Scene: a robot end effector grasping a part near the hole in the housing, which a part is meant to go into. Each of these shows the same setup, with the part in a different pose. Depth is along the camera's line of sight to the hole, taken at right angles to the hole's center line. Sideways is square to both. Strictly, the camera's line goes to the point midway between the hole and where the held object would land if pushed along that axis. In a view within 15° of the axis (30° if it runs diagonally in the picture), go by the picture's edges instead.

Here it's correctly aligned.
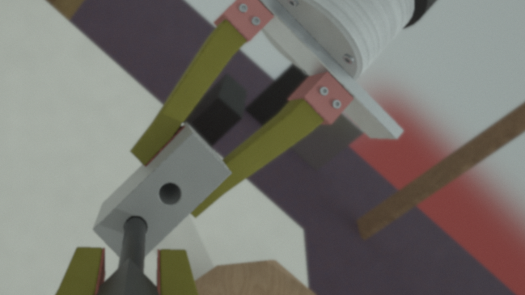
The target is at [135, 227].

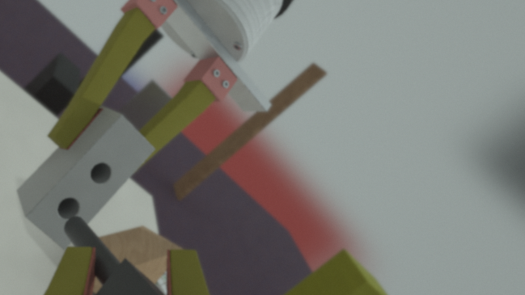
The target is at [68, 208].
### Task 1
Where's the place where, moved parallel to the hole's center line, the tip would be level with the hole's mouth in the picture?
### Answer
[68, 216]
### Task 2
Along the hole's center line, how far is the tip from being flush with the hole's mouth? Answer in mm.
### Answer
9.2 mm

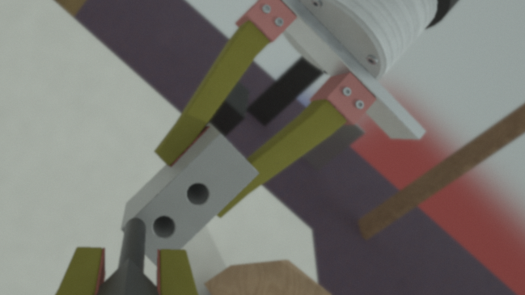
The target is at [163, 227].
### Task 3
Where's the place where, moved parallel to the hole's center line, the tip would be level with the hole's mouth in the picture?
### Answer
[135, 226]
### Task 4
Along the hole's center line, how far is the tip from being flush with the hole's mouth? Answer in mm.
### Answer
1.0 mm

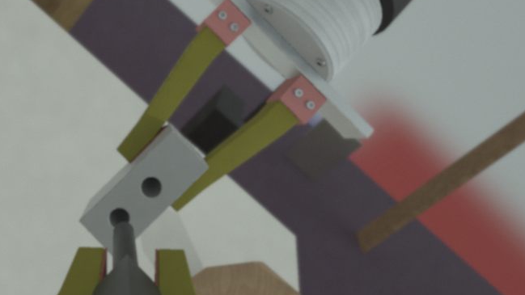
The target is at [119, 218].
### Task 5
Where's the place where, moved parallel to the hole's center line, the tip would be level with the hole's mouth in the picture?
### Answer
[125, 221]
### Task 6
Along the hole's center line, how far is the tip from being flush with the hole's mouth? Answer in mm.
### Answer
11.9 mm

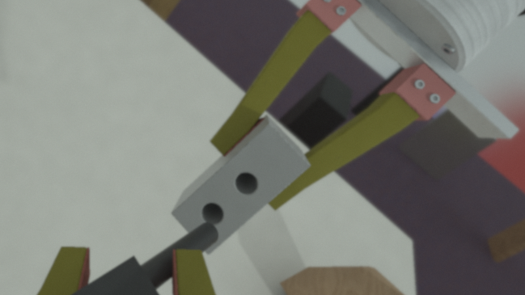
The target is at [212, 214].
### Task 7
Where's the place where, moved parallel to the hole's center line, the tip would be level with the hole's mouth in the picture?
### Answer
[211, 223]
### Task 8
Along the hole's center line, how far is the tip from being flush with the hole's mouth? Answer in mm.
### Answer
9.9 mm

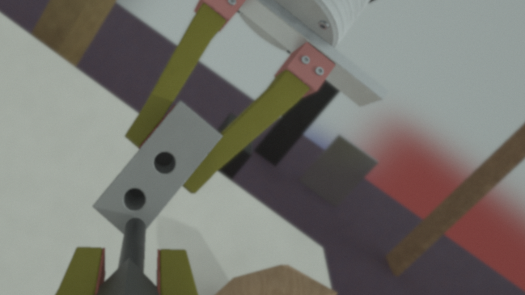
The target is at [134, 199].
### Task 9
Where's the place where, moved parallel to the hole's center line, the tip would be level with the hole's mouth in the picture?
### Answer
[135, 227]
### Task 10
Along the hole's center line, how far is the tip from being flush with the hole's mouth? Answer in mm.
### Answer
Can't tell exactly from nearly end-on: roughly 0 to 3 mm. A side view would settle it.

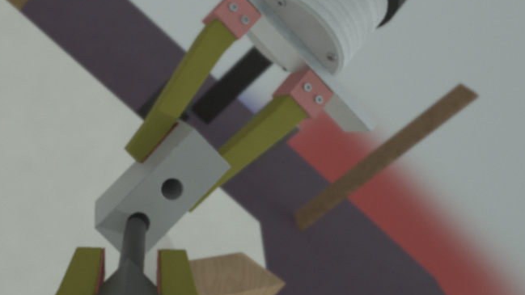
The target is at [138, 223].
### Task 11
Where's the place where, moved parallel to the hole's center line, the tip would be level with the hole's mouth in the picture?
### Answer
[135, 226]
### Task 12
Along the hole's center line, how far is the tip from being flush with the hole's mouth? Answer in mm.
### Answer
0.5 mm
